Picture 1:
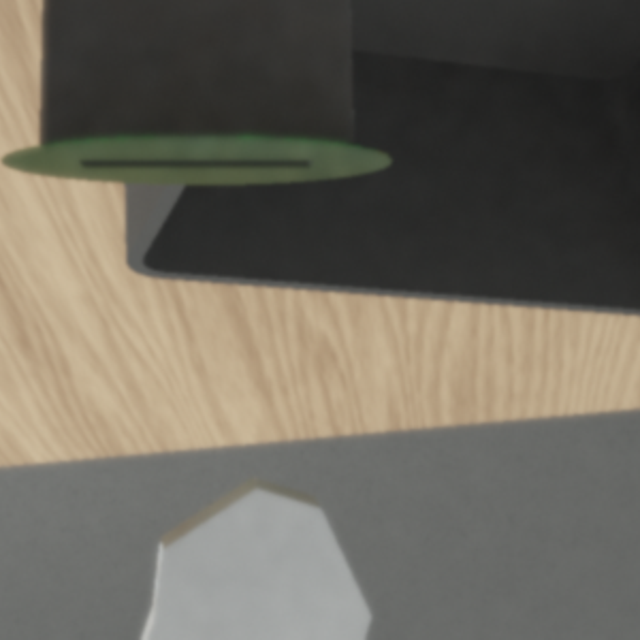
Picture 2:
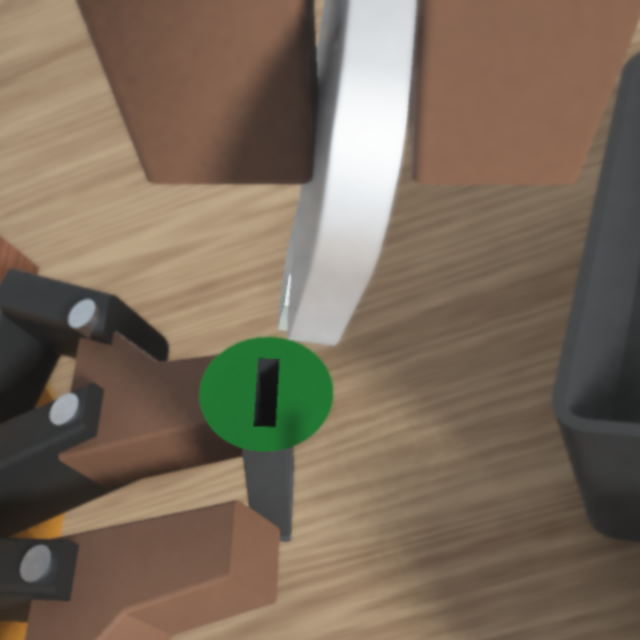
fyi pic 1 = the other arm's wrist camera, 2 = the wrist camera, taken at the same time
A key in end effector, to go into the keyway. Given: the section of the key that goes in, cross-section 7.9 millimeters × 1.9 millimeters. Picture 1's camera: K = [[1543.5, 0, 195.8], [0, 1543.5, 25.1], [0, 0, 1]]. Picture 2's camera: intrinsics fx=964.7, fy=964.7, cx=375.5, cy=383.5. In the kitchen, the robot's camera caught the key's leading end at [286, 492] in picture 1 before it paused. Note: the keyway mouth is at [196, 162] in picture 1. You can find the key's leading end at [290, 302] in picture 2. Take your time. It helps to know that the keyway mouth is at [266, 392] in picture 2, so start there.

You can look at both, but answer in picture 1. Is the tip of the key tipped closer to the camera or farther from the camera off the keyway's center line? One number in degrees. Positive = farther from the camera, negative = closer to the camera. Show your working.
If it were straight, the key would be seen about 95° from end-on
It's seen about 100° from end-on
Its tail end leans 100 - 95 = 5° farther from the camera, so its tip points closer to the camera
Answer: -5

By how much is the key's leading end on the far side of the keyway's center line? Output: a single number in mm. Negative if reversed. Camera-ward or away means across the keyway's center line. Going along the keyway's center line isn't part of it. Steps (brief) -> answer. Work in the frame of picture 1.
Picture 1: tip at [286, 492], keyway at [196, 162]
Picture 2: tip at [290, 302], keyway at [266, 392]
Let g be the gap along the axis, d the offset away from picture 1's camera, and s the offset to the right in picture 1
s ≈ 3.2 mm
In picture 1 it looks 11.8 mm out along the axis: 0.99 g + 0.12 d = 11.8
In picture 2 it looks 2.8 mm across the axis (right is positive): 1.0 d + 0.08 s = 2.8
Solving: g = 11.6 mm, d = 2.5 mm
Answer: 2.5

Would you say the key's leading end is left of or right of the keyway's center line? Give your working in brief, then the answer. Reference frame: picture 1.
Tip at [286, 492], keyway at [196, 162]
Gap along the axis ≈ 11.6 mm
Pushed straight in, it lands at [282, 170]
Its miss has a component of 86.4 px right
Scale that way ≈ 27.32 px/mm
Offset = 86.4 / 27.32 = 3.2 mm
Answer: right

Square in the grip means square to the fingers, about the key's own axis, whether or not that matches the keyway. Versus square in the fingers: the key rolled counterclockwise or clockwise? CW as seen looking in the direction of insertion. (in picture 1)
clockwise

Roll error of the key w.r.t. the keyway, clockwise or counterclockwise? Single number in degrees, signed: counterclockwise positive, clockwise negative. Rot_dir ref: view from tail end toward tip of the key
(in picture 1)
-3

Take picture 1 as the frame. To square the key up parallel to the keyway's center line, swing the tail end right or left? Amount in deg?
18 deg right

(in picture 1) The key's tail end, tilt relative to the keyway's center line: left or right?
left
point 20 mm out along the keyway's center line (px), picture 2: [259, 274]
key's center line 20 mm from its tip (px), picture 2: [312, 221]
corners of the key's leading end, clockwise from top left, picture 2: [281, 289], [301, 292], [299, 315], [278, 312]
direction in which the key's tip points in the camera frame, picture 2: [-0.17, 0.23, 0.96]
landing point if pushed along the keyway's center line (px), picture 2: [291, 366]

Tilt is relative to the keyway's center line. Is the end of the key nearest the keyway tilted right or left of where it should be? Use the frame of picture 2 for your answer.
left

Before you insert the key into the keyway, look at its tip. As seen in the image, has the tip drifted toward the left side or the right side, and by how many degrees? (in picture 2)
The left side, 5 degrees
